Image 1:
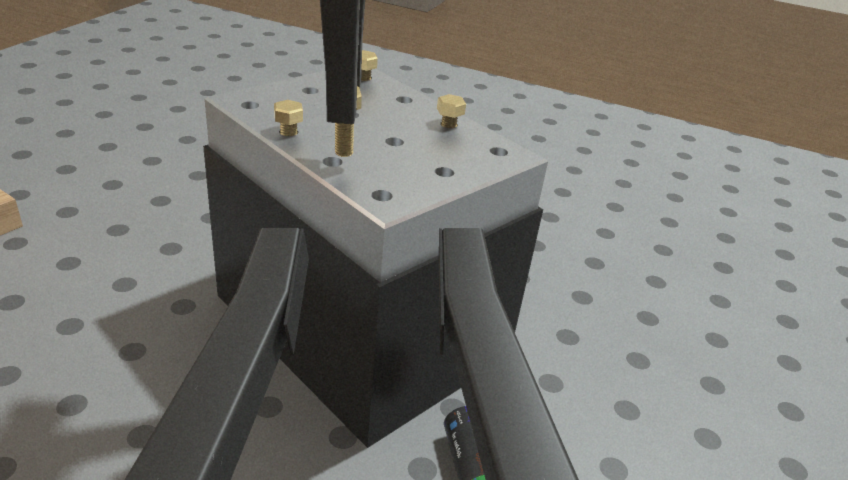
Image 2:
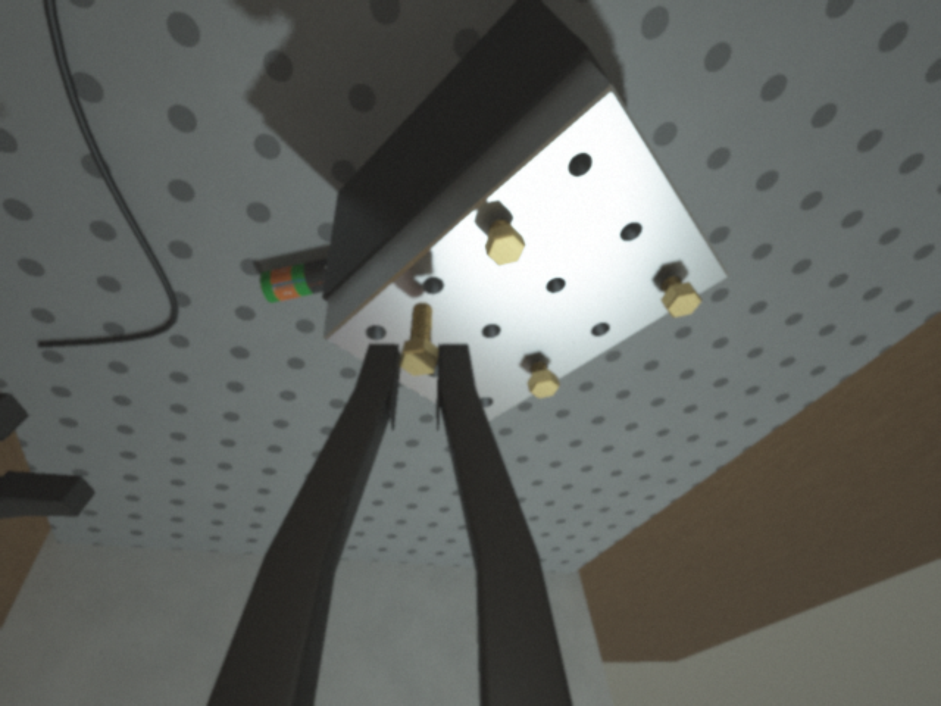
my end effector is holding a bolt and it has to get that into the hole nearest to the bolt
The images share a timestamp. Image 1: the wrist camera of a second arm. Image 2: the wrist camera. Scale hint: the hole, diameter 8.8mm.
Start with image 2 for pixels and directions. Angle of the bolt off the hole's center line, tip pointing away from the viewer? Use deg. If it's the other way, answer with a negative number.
+1

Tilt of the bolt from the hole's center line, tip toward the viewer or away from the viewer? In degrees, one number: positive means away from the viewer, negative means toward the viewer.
+1

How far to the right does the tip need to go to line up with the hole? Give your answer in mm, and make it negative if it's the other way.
+4.9

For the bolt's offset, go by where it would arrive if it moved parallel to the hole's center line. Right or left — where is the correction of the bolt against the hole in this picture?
Right

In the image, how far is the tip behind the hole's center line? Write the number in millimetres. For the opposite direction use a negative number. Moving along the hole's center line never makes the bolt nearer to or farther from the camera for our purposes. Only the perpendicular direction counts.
+5.1

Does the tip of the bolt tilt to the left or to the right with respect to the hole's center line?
right

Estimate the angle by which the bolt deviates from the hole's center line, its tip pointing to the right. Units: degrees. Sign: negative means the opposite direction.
+5
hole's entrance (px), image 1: (332, 161)
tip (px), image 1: (344, 152)
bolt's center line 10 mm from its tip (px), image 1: (344, 132)
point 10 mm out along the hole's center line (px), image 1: (333, 141)
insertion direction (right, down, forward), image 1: [-0.10, 0.81, 0.58]
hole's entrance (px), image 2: (433, 285)
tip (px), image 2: (422, 309)
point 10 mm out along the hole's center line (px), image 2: (434, 302)
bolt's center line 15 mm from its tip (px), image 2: (420, 336)
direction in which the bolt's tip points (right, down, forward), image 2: [0.00, -0.72, 0.70]
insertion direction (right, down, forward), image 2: [-0.09, -0.72, 0.69]
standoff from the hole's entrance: 7.6 mm
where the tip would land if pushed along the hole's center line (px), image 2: (421, 296)
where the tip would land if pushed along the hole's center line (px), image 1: (343, 168)
